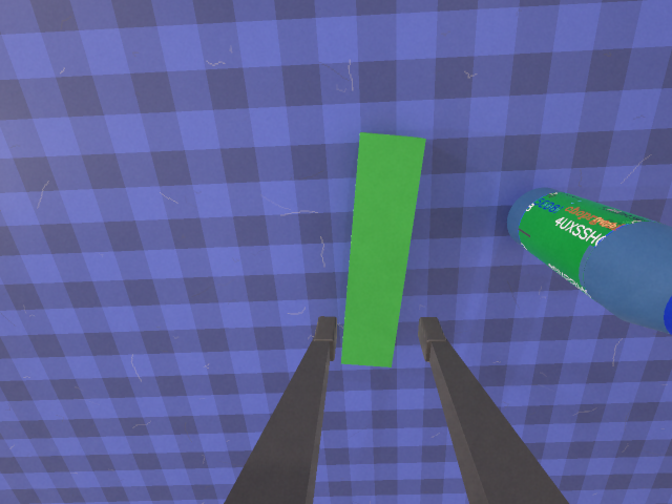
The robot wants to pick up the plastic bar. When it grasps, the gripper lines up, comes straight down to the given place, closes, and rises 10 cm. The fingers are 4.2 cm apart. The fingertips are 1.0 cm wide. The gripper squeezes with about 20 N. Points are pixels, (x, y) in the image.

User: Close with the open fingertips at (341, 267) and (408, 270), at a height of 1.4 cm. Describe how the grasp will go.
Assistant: It's held firmly, and lifts cleanly.
